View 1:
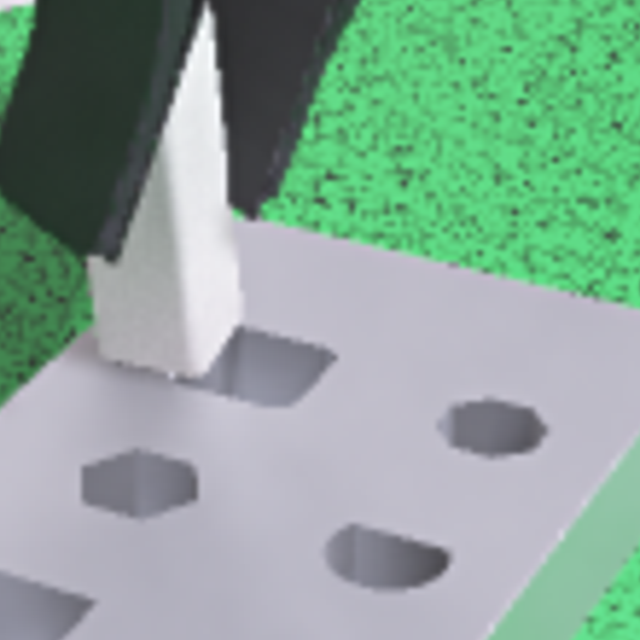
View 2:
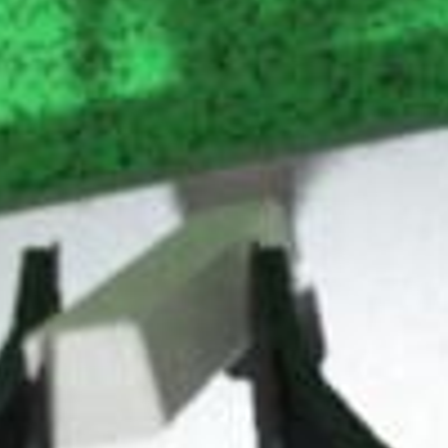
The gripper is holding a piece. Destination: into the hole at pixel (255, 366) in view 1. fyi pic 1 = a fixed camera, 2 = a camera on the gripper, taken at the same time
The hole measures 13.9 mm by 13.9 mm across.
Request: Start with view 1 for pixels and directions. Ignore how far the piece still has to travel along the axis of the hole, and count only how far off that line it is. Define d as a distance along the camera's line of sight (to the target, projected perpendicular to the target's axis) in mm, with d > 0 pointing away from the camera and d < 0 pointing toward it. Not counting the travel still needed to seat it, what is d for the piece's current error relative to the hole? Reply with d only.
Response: 4.0
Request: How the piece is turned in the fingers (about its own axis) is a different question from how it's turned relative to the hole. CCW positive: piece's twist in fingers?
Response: +16.2°
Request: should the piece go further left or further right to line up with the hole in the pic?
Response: further right
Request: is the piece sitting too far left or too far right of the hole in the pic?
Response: too far left
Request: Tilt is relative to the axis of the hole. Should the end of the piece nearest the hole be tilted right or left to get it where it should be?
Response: left
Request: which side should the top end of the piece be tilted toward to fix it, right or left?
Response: right
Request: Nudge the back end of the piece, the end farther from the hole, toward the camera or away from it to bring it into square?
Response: Away from it
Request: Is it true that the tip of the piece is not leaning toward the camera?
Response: Yes
